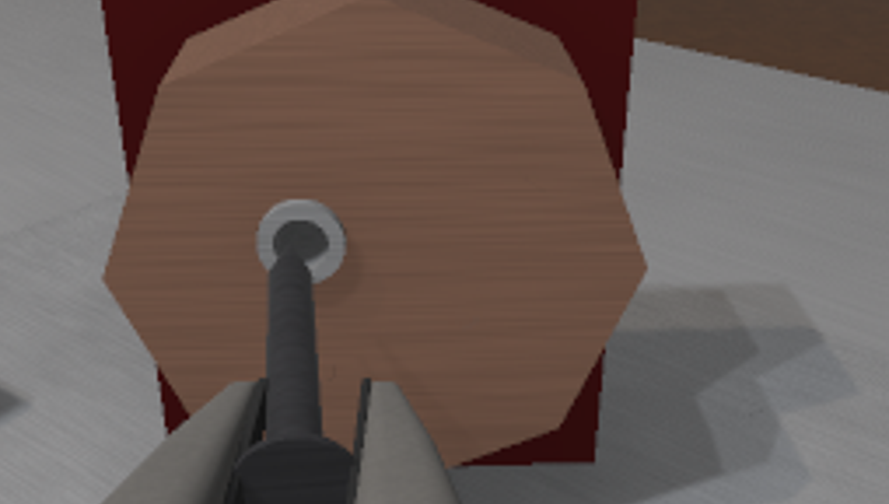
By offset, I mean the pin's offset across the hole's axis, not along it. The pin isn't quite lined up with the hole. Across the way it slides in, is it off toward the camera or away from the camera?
toward
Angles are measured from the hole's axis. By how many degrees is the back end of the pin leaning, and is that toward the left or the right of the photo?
5°, toward the right.
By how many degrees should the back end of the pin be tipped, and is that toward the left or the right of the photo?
5°, toward the left.
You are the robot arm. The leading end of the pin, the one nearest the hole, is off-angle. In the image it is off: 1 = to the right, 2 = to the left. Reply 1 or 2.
2
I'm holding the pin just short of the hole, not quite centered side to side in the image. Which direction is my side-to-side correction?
Rightward.
